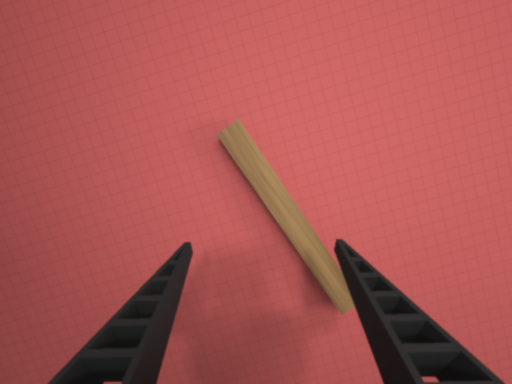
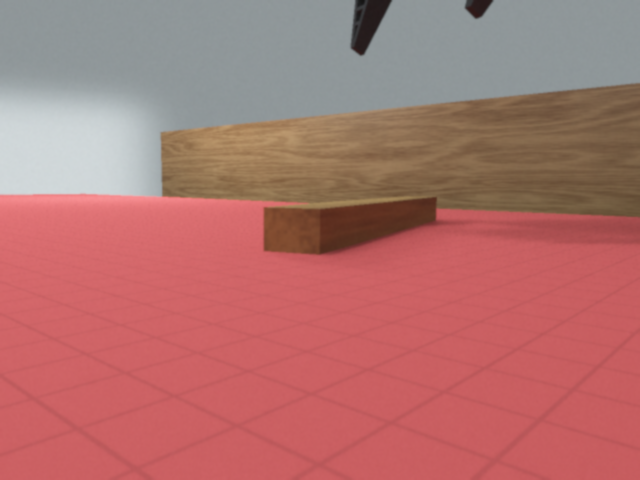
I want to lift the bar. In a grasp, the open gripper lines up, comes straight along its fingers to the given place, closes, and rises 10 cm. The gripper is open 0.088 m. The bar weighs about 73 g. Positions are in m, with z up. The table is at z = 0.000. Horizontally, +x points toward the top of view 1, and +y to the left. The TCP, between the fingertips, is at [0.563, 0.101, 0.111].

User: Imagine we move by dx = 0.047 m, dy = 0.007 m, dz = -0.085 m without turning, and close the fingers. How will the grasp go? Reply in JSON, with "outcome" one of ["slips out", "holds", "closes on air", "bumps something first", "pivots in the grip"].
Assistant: {"outcome": "closes on air"}
